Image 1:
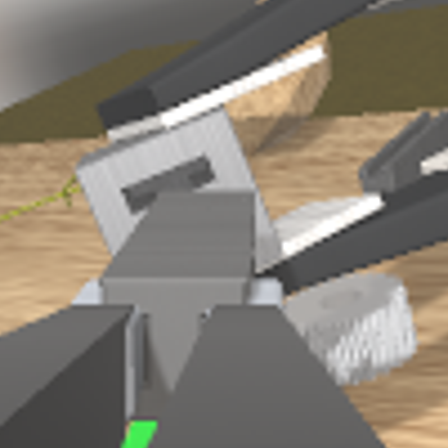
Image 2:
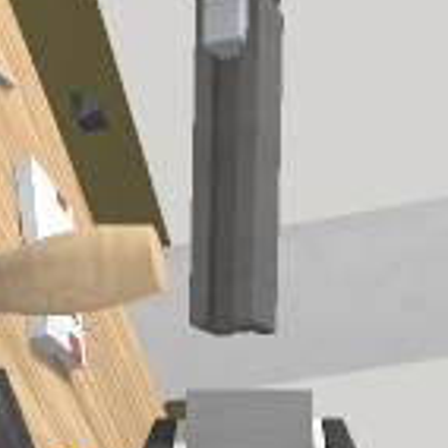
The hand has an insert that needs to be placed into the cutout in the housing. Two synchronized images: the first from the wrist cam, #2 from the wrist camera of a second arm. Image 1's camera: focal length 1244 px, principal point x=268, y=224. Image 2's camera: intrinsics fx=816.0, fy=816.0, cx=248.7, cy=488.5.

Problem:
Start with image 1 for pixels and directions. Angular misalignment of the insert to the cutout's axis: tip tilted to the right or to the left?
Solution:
Right
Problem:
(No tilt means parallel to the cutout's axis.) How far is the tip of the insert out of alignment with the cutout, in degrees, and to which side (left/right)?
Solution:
6 degrees, right
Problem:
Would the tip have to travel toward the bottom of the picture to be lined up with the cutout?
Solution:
No
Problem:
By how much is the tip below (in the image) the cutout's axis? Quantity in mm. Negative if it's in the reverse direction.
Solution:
2.0
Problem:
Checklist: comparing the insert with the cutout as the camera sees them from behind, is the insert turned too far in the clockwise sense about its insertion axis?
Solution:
Yes
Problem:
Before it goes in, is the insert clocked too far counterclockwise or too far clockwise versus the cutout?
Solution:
clockwise
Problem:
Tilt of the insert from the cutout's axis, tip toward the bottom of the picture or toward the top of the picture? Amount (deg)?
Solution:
Up, 1°
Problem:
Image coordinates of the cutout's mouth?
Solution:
x=181, y=213
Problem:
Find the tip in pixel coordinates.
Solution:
x=209, y=237
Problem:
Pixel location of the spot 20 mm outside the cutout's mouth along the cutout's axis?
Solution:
x=185, y=231
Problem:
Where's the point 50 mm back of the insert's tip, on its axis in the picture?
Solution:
x=187, y=310
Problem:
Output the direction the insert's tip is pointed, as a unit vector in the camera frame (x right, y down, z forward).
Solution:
[0.00, -0.15, 0.99]
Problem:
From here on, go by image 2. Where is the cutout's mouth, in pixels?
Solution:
x=249, y=388
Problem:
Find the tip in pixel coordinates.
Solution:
x=233, y=330
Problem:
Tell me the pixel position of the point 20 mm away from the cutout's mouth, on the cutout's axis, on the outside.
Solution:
x=249, y=293
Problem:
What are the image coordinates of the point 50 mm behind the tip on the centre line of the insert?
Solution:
x=238, y=89
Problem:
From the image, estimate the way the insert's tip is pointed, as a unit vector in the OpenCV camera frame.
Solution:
[-0.02, 1.00, 0.02]
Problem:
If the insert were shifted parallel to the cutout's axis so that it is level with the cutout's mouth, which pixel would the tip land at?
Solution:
x=233, y=388
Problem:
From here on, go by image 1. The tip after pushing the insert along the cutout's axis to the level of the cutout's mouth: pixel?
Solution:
x=205, y=226
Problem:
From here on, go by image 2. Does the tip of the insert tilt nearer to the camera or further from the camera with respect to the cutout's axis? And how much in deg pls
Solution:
Nearer, 6°
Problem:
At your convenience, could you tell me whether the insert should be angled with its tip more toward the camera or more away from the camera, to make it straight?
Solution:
Away
